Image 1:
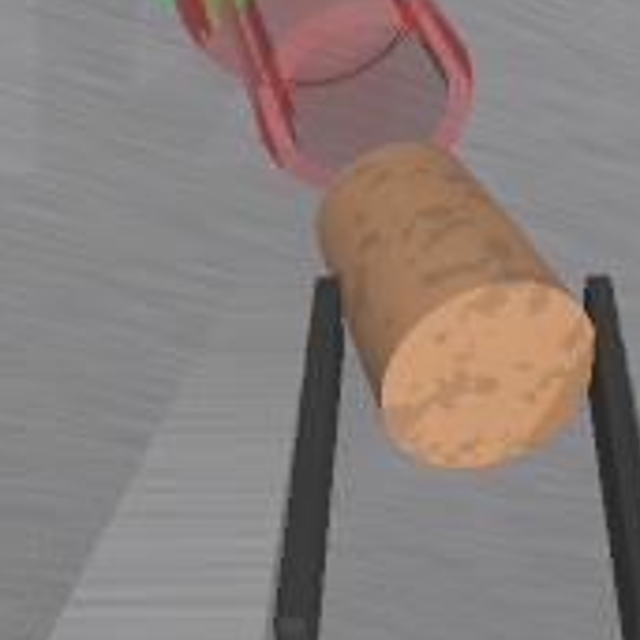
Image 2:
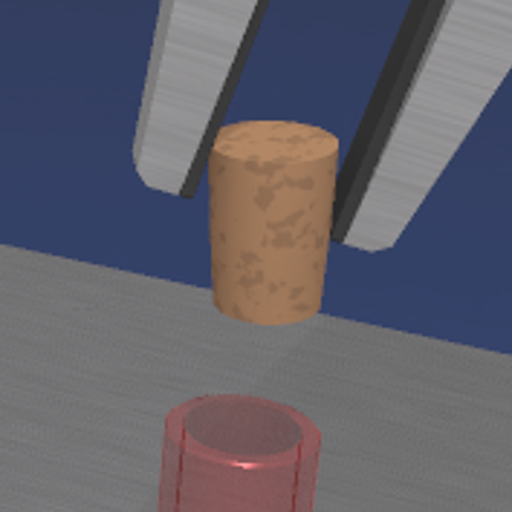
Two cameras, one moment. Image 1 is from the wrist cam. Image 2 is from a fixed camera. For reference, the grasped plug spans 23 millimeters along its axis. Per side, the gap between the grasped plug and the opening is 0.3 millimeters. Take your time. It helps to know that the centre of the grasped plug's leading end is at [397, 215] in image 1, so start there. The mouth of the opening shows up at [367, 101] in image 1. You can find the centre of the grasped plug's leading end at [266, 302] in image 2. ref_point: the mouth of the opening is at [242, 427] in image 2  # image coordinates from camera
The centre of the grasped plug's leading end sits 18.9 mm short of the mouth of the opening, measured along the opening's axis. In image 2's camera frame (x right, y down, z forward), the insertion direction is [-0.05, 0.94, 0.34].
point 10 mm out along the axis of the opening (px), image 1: [391, 153]
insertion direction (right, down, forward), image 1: [-0.27, -0.52, 0.81]
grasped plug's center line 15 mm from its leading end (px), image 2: [270, 200]
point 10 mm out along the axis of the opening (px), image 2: [249, 362]
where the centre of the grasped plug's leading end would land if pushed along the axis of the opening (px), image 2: [253, 425]
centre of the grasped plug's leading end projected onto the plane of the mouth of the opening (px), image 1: [351, 111]
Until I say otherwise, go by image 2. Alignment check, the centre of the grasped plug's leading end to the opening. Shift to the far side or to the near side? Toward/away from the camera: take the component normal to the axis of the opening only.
near side
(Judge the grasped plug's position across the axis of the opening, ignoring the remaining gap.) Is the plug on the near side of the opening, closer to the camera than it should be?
No
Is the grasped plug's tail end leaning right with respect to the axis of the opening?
no
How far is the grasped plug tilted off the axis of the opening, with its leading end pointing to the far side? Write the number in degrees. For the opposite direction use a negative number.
2
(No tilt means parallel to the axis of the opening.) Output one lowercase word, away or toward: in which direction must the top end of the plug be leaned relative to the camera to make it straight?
away
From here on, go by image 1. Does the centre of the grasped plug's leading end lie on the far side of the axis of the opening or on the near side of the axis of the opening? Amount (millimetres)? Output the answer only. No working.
0 mm
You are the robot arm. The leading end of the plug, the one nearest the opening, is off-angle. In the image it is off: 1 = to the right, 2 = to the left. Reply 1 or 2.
2
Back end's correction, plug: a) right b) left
b
